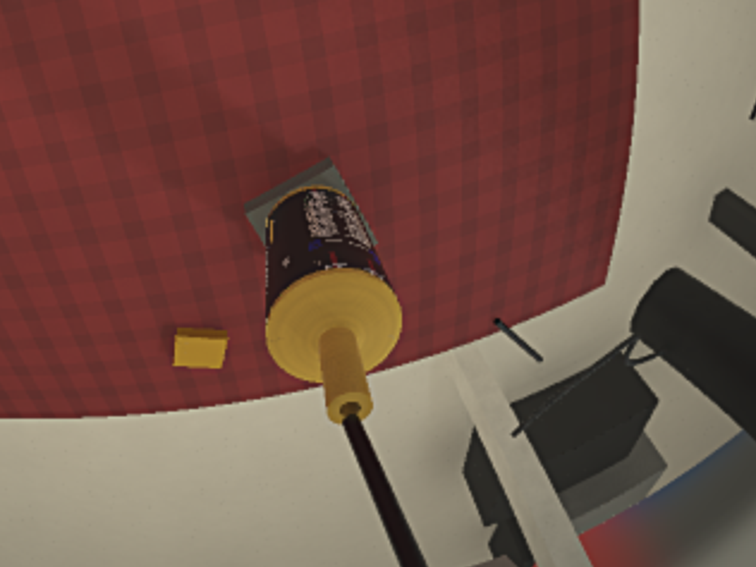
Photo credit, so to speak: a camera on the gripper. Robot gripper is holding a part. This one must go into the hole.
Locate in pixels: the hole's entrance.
[350, 409]

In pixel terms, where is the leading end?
[350, 420]

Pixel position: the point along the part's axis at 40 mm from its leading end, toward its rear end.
[401, 538]

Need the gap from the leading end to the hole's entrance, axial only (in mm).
2.9 mm

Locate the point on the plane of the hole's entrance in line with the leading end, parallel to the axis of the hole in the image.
[349, 413]

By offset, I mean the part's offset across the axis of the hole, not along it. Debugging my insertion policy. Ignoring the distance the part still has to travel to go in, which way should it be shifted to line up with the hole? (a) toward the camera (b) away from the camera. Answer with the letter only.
a

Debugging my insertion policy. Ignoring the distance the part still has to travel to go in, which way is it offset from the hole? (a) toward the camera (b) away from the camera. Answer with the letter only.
b

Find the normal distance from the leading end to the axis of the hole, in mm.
1.4 mm
